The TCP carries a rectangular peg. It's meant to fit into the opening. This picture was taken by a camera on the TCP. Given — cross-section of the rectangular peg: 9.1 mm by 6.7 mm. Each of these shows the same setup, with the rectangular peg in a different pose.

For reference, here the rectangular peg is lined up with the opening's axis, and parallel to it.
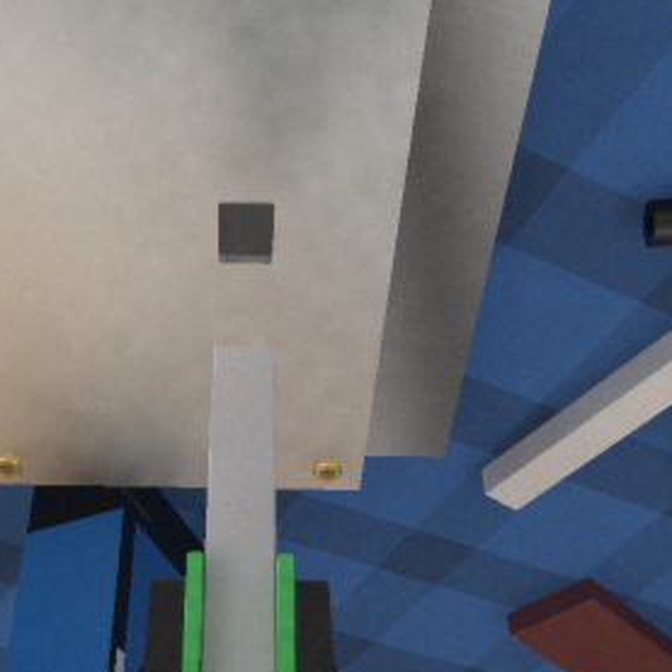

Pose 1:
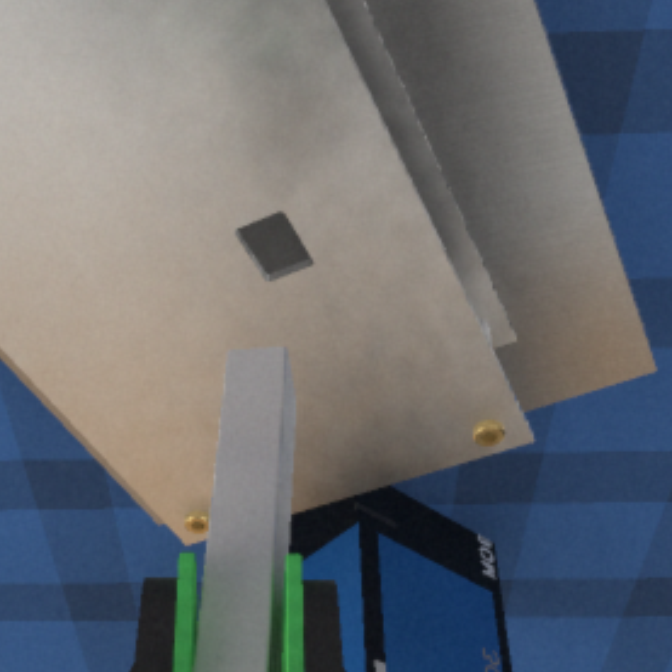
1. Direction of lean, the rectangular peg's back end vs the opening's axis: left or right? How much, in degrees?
left, 2.4°
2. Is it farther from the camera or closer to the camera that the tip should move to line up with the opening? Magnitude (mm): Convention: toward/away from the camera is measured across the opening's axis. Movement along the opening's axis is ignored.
farther, 2.0 mm
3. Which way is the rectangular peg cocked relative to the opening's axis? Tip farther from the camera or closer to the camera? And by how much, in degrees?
farther, 0.5°
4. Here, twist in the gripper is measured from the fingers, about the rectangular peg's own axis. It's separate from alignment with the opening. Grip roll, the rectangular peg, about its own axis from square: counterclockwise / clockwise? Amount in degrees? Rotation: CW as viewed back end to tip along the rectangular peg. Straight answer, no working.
counterclockwise, 9.4°
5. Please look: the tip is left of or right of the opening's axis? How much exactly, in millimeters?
left, 1.2 mm
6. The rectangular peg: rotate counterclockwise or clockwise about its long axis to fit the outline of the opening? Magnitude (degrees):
counterclockwise, 19.0°
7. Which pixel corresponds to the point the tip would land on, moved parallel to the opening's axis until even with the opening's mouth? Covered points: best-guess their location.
[265, 234]
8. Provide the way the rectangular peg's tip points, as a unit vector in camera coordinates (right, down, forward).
[0.06, -0.78, 0.62]

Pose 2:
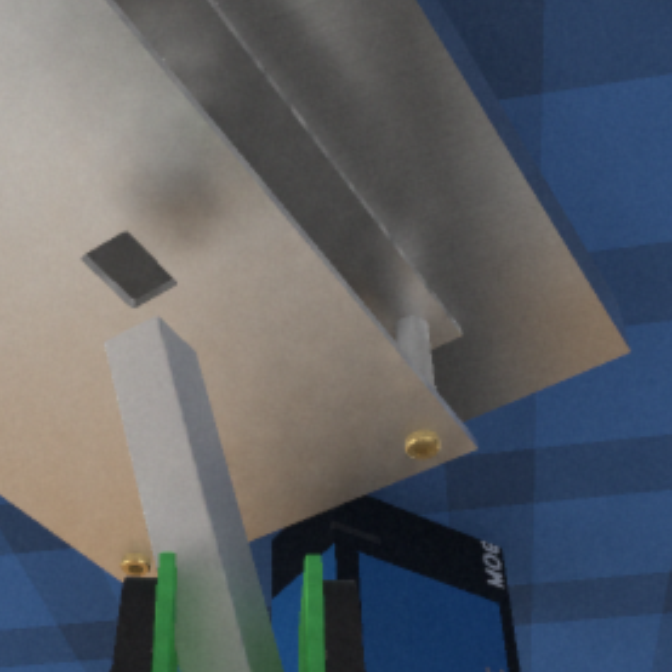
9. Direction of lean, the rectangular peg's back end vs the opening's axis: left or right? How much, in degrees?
right, 16.4°
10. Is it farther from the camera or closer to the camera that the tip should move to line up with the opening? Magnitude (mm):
farther, 1.0 mm
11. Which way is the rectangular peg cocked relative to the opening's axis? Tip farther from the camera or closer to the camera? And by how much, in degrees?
closer, 8.4°
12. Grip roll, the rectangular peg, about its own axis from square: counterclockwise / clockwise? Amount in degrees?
counterclockwise, 26.1°
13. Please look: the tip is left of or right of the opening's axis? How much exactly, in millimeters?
right, 3.3 mm
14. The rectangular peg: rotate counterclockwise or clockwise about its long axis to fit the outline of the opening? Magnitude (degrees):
counterclockwise, 8.9°
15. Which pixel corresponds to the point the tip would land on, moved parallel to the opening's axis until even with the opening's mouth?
[159, 268]
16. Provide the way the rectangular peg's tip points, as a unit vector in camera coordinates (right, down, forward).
[-0.24, -0.87, 0.44]

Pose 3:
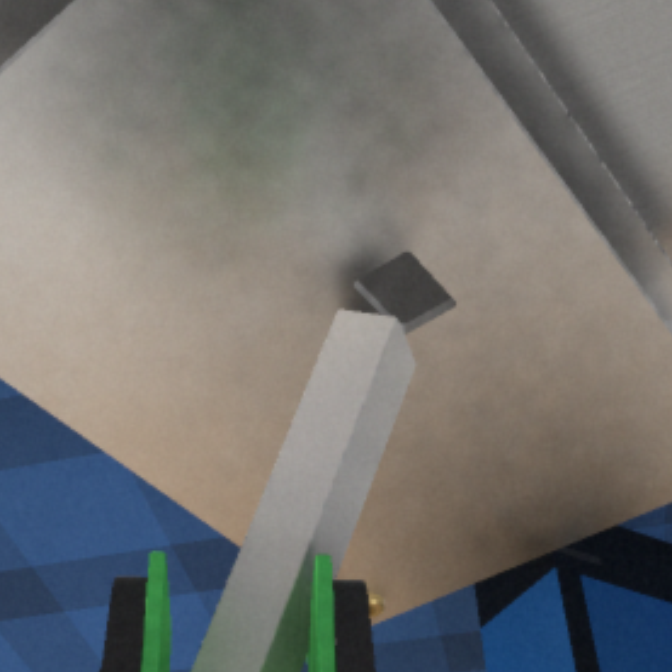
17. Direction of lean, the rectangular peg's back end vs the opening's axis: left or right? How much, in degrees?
left, 23.7°
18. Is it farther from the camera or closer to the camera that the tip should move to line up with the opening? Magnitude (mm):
closer, 2.0 mm
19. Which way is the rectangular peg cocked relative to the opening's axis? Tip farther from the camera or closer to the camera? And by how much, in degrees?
closer, 15.5°
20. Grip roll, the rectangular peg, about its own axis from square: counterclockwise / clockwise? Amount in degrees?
counterclockwise, 21.7°
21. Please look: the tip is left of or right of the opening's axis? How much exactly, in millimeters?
left, 3.3 mm
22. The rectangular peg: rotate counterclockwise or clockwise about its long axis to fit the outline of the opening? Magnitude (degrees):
counterclockwise, 22.7°
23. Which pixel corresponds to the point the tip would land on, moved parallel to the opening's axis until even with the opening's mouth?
[375, 312]
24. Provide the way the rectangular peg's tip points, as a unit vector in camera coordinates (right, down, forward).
[0.36, -0.88, 0.30]

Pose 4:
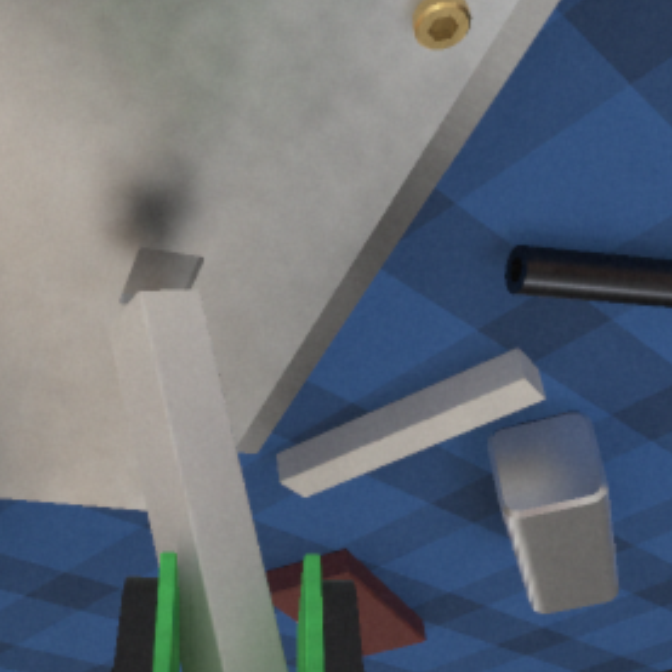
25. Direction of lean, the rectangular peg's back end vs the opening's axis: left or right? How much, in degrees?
right, 8.9°
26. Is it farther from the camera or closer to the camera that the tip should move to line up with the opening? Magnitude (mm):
farther, 3.3 mm
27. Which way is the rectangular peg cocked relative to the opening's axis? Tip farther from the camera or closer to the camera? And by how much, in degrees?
closer, 16.6°
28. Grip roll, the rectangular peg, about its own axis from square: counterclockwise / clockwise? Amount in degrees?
clockwise, 26.8°
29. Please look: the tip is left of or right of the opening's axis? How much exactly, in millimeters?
left, 1.0 mm
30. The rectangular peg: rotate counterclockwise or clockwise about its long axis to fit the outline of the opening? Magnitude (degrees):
counterclockwise, 5.4°
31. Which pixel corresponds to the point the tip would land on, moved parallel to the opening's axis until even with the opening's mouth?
[150, 260]
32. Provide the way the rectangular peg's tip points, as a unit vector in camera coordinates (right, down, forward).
[-0.22, -0.96, 0.18]

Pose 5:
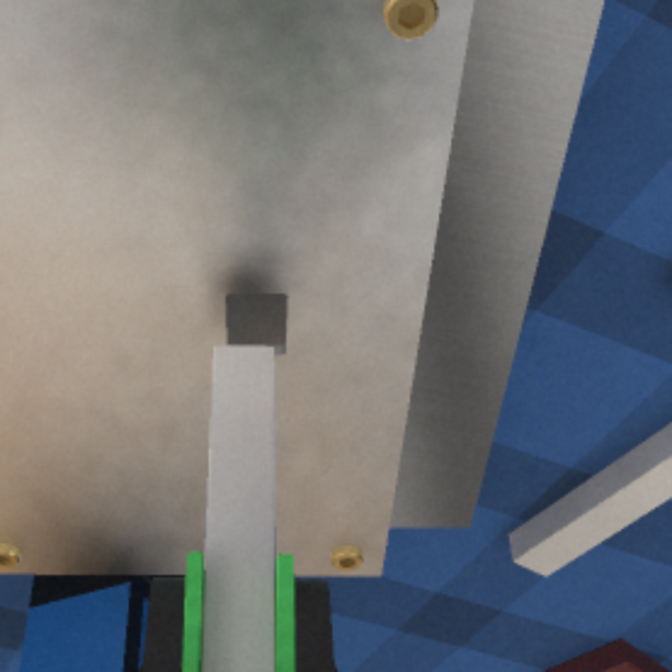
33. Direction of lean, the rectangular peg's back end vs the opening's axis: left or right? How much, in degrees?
0.0°
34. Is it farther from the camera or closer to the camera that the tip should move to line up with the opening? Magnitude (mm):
closer, 1.2 mm
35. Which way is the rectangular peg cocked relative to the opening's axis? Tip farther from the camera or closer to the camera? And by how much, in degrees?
0.0°
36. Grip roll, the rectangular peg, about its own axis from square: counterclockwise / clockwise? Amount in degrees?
0.0°
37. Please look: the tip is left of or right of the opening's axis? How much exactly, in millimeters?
left, 1.4 mm
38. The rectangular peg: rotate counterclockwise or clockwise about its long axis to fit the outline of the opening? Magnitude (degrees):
counterclockwise, 0.9°
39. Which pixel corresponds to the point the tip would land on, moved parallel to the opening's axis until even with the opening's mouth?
[244, 332]
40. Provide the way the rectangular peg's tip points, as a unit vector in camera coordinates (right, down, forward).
[0.01, -0.79, 0.62]
